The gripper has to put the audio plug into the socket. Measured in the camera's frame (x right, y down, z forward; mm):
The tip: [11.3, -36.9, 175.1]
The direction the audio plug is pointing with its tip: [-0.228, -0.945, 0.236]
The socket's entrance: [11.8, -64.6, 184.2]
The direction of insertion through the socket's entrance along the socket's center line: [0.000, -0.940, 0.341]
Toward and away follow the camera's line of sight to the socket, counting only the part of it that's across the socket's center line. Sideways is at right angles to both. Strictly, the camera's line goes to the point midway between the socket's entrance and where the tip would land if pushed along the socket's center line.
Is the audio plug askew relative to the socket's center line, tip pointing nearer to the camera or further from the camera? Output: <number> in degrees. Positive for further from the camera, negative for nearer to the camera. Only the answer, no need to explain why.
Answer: -7
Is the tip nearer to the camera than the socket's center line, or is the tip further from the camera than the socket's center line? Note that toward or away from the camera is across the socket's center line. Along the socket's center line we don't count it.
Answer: Further
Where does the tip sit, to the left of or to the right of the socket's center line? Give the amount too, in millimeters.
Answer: 0.6 mm left
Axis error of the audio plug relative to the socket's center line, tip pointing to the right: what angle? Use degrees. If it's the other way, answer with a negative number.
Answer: -13
